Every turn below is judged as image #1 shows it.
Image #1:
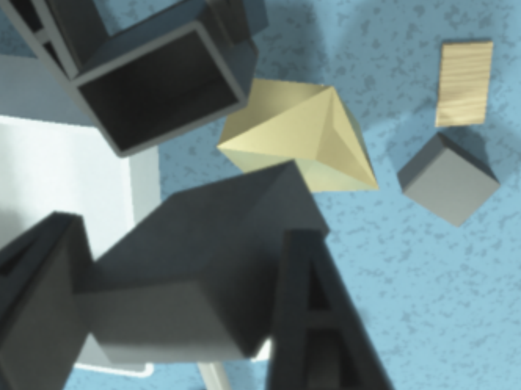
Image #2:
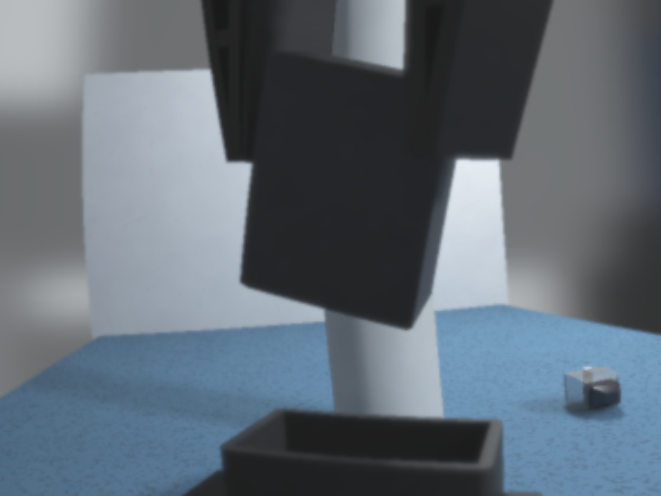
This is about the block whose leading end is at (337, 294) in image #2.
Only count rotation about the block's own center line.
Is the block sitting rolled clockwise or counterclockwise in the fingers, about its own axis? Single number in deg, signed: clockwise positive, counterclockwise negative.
-25

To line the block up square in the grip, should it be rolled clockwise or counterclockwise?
Clockwise

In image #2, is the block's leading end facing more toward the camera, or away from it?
Away
